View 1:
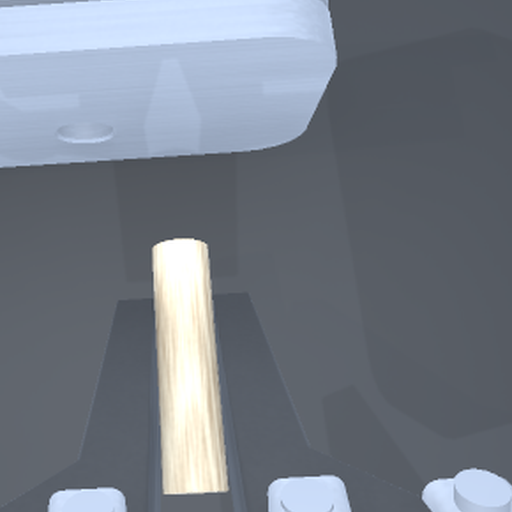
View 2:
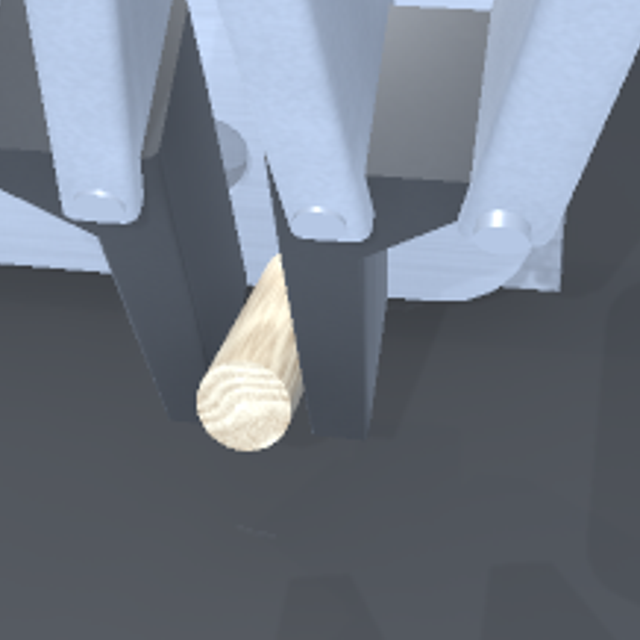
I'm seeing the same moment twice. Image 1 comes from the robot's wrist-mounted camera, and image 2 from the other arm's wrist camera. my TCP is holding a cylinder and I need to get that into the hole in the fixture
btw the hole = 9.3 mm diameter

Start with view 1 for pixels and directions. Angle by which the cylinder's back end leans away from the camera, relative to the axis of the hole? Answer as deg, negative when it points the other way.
-9

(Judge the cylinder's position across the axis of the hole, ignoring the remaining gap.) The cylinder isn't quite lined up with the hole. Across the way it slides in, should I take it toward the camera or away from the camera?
toward

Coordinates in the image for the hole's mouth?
(85, 133)

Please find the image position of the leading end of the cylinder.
(179, 248)

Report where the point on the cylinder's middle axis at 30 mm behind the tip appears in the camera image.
(193, 451)

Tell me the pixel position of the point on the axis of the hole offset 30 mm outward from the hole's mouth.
(89, 320)

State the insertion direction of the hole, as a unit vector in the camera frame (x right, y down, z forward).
[-0.05, -0.94, 0.35]

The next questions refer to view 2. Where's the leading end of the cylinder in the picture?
(303, 286)

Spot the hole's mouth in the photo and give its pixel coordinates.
(206, 158)

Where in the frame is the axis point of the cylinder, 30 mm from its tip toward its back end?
(253, 386)

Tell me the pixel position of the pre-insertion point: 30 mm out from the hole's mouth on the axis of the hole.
(150, 279)

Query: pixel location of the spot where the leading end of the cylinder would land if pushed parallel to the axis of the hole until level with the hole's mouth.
(330, 208)

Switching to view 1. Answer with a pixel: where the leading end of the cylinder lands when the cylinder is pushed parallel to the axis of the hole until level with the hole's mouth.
(172, 137)
